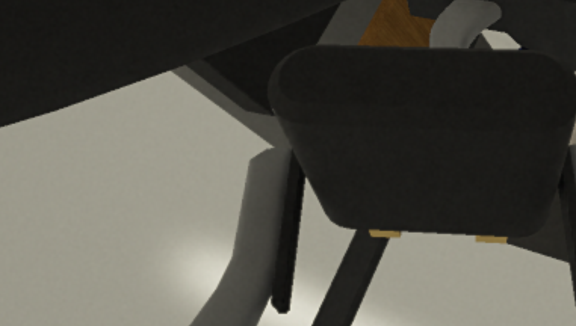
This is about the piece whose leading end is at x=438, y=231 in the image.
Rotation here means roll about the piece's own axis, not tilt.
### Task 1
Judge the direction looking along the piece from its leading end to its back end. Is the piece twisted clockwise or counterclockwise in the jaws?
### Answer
Counterclockwise
